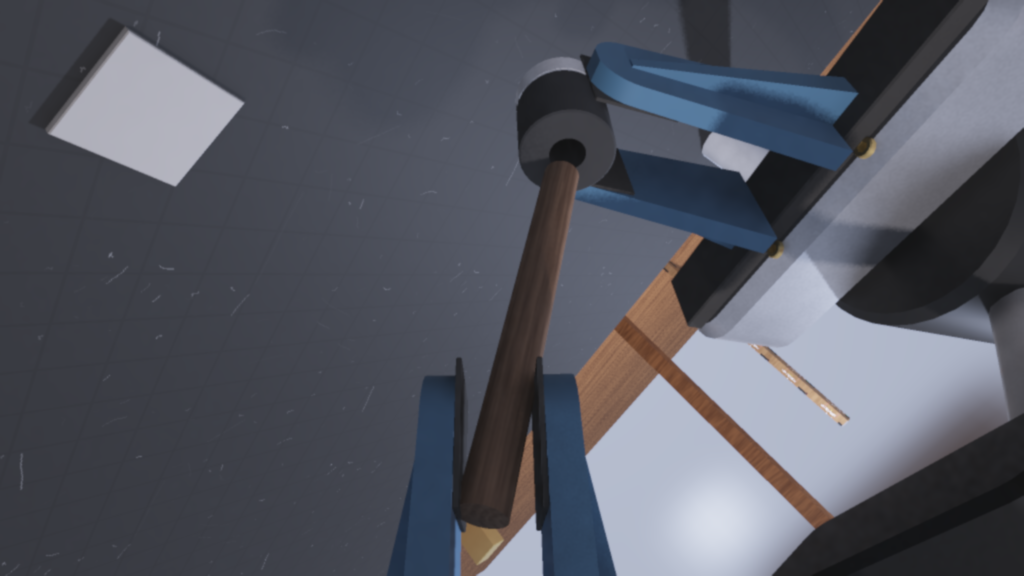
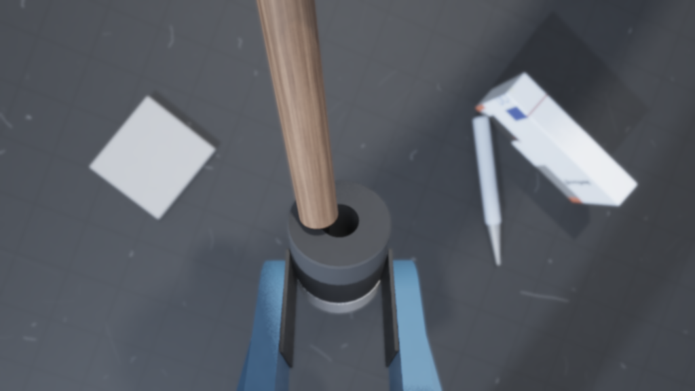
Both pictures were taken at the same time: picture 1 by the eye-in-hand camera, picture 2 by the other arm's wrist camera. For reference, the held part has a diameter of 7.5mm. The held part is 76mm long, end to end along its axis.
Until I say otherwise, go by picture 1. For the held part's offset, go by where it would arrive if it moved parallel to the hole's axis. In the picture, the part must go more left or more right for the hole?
More right
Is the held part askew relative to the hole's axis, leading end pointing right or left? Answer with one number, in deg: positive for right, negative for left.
+12.3
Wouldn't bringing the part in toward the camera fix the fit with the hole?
Yes
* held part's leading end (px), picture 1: (561, 175)
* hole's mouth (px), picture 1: (567, 154)
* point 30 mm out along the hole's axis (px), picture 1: (581, 250)
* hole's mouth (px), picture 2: (339, 220)
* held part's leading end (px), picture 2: (318, 214)
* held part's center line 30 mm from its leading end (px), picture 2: (296, 68)
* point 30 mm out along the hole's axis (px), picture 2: (339, 104)
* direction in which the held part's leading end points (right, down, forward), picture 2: [0.06, 0.74, 0.67]
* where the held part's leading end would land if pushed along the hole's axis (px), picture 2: (319, 220)
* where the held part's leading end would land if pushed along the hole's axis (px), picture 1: (560, 169)
